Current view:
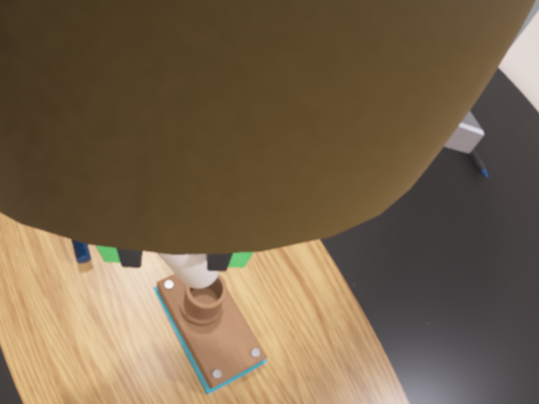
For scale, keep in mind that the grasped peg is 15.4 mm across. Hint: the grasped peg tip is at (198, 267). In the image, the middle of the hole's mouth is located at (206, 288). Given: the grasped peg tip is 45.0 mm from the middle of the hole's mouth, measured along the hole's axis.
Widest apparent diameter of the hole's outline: 34 px
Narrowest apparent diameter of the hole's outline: 31 px
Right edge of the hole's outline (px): (222, 292)
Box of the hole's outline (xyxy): [189, 272, 223, 304]
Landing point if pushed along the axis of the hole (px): (190, 306)
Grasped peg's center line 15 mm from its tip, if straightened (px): (202, 248)

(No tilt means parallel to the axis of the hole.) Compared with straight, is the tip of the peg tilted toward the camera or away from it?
The tip is tilted 12.6° away from the camera.

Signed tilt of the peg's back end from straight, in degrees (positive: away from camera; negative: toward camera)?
-12.6°

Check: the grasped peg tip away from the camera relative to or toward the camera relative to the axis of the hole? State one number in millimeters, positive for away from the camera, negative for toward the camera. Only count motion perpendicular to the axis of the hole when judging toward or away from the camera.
-11.3
